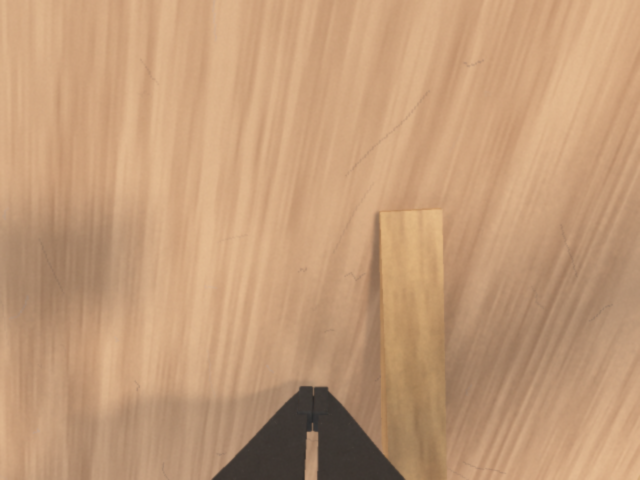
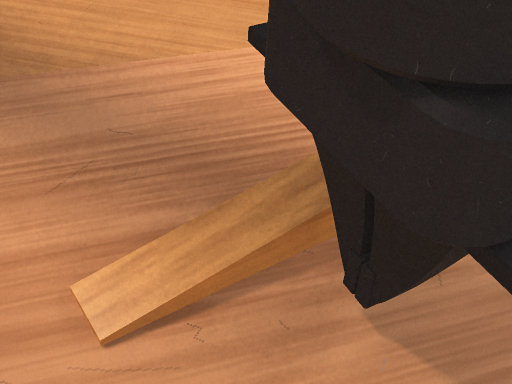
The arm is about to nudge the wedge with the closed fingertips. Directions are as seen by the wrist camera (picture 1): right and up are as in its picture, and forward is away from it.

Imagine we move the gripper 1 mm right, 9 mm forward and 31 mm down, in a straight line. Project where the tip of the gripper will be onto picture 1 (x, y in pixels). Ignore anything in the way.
(315, 453)

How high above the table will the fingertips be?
10 mm

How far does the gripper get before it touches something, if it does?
All the way
